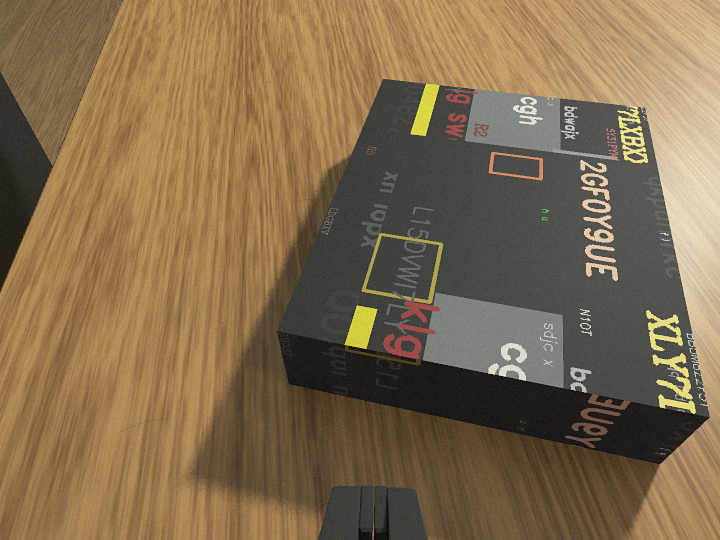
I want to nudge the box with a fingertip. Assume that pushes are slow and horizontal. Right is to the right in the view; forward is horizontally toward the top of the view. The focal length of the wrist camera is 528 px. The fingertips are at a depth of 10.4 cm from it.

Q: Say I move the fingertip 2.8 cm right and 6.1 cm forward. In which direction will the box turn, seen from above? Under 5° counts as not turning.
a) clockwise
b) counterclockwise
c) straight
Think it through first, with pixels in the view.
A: The push goes from (373, 495) to (472, 265).
In the view, it goes mostly up.
The center of mass is at (490, 228). Projected to the push's height, it's at (492, 216).
The push's line passes through the center of mass.
Pushing up, through the center of mass, slides it with almost no turn.
Answer: c

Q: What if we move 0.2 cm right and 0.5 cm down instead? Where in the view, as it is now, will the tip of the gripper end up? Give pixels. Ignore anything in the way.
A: (381, 503)

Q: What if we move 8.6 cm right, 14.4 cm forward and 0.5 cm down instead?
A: (591, 113)
